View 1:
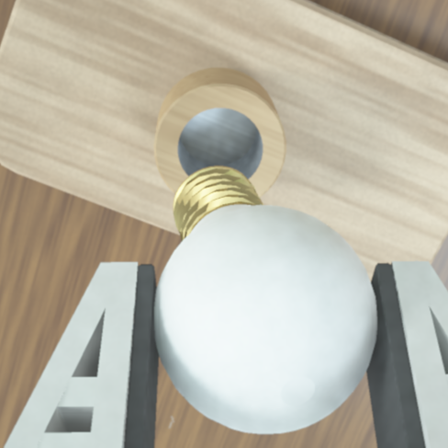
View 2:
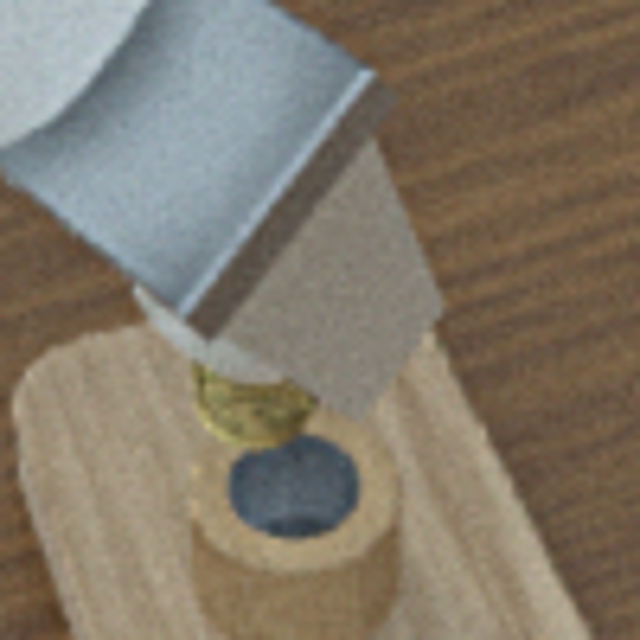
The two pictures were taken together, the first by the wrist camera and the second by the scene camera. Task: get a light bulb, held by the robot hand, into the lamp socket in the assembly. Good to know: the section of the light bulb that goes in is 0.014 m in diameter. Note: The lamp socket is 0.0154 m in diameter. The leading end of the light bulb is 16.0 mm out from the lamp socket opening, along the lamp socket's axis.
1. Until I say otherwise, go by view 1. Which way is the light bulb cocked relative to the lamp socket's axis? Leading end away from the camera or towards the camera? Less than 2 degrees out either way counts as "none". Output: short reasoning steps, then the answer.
Leading end at [213, 203]
30 mm back along its center line: [263, 313]
If it were straight, that would be at [220, 292]
The difference has a component of 27.1 px away from the camera
At about 7.17 px/mm, that's 27.1 / 7.17 = 3.8 mm
Its back end leans asin(3.8 / 30) = 7° that way, so its leading end points towards the camera
So: towards
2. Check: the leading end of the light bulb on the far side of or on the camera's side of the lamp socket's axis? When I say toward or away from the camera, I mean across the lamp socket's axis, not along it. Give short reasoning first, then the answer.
View 1: leading end at [213, 203], lamp socket at [220, 149]
View 2: leading end at [255, 396], lamp socket at [294, 485]
Let g be the gap along the axis, d the offset away from view 1's camera, and s the offset to the right in view 1
s ≈ -1.9 mm
In view 1 it looks 8.4 mm out along the axis: 0.3 g + 0.95 d + 0.02 s = 8.4
In view 2 it looks 9.4 mm out along the axis: 0.66 g - 0.54 d - 0.52 s = 9.4
Solving: g = 15.9 mm, d = 3.9 mm
So: far side
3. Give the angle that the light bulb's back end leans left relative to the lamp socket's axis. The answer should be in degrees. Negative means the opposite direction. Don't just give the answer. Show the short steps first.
Leading end at [213, 203]
30 mm back along its center line: [263, 313]
If it were straight, that would be at [220, 292]
The difference has a component of 41.2 px right
At about 8.07 px/mm, that's 41.2 / 8.07 = 5.1 mm
Its back end leans asin(5.1 / 30) = 10° that way, so its leading end points left
So: -10
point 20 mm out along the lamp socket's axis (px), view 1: [224, 188]
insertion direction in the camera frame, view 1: [-0.04, -0.33, 0.94]
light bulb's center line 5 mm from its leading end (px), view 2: [255, 371]
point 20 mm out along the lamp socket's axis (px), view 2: [290, 359]
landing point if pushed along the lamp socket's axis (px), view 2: [258, 496]
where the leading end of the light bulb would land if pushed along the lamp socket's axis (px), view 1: [211, 170]
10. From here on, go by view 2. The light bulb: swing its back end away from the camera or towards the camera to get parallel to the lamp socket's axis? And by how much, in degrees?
away, 12 degrees
